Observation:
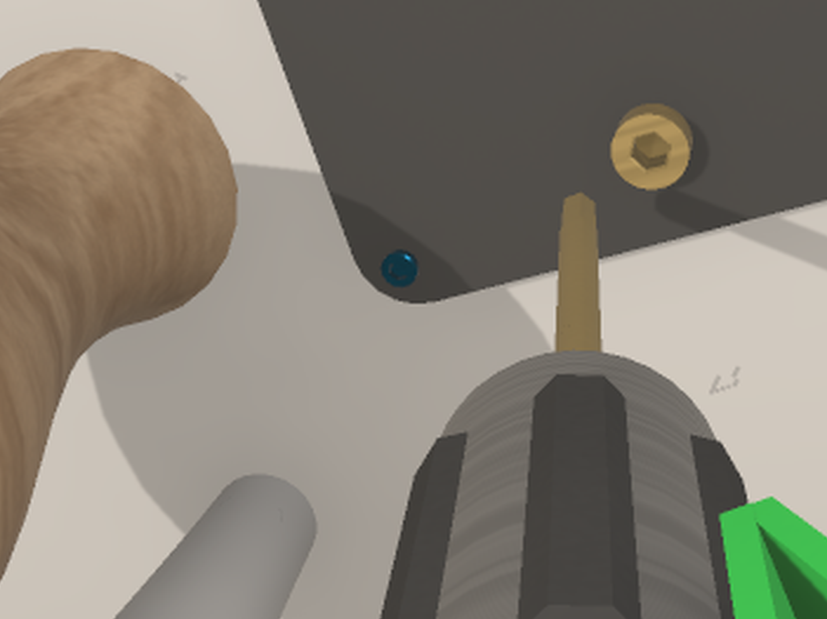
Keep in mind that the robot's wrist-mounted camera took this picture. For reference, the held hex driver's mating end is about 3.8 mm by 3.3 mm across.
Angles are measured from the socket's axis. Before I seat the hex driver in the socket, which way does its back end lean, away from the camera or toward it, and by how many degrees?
Toward the camera, by 7 degrees.

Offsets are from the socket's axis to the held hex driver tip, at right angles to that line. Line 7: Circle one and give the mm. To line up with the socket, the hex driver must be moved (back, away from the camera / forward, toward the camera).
Forward, toward the camera, 4.2 mm

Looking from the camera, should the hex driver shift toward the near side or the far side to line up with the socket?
Near side

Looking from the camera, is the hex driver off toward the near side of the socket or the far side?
Far side

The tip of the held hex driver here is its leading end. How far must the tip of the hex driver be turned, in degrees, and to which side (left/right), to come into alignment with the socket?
6 degrees, right

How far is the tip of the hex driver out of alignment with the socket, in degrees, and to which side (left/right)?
6 degrees, left

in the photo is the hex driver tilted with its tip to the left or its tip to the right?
left

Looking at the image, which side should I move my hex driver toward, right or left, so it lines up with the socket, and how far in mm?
Right, 5.3 mm

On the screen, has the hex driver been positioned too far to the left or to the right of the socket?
It has been positioned too far to the left.
